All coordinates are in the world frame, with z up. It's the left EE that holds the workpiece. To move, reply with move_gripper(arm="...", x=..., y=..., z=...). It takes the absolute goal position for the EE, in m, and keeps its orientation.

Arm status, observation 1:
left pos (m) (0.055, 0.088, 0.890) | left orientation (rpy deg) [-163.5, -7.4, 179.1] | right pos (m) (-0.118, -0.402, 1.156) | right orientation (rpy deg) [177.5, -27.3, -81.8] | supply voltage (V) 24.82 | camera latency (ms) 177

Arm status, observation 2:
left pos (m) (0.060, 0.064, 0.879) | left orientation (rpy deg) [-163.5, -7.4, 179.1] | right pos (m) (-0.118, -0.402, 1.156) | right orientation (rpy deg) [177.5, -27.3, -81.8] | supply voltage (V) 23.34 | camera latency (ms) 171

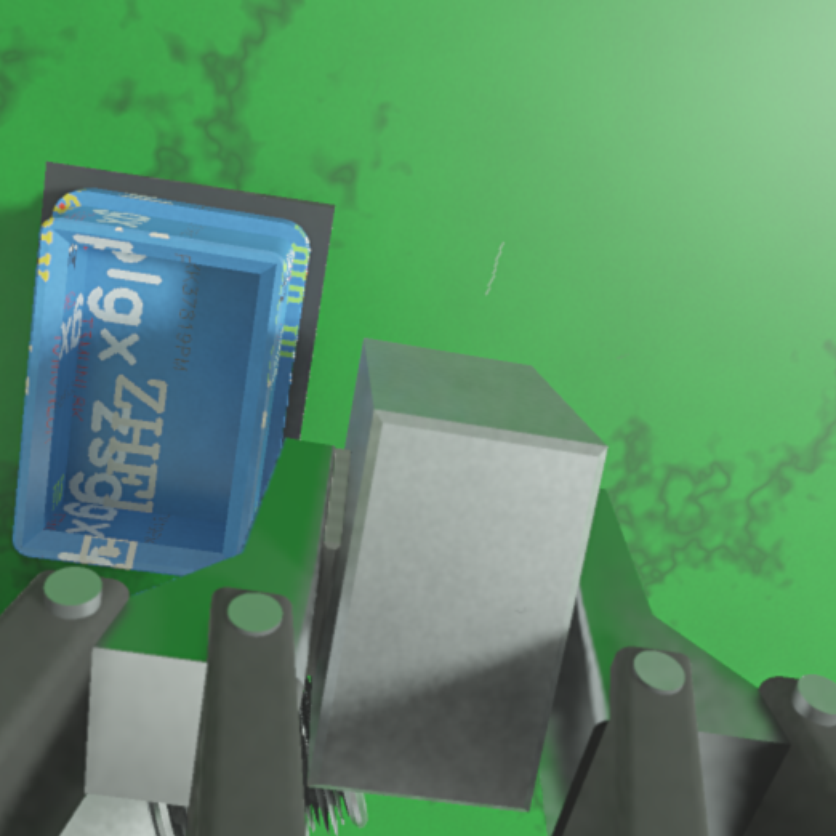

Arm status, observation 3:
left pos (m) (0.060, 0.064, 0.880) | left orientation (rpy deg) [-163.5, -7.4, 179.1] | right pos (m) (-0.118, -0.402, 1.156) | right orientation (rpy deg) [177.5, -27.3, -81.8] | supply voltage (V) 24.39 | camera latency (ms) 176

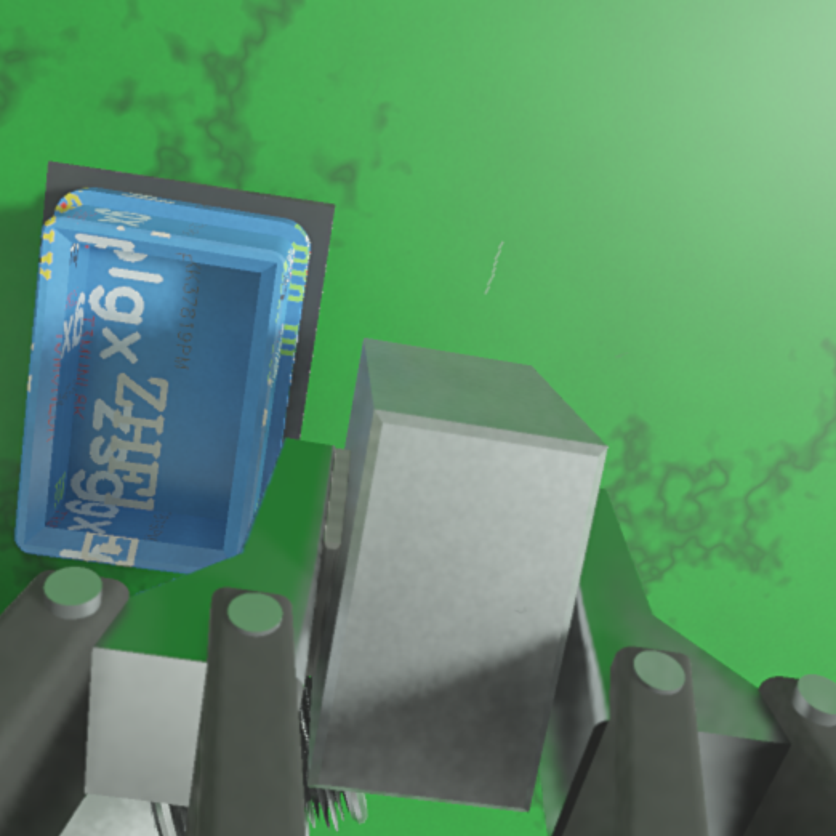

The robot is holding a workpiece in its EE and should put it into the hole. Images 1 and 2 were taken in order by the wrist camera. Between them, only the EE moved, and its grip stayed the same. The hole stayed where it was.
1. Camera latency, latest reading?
176 ms
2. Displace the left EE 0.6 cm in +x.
move_gripper(arm="left", x=0.066, y=0.064, z=0.880)
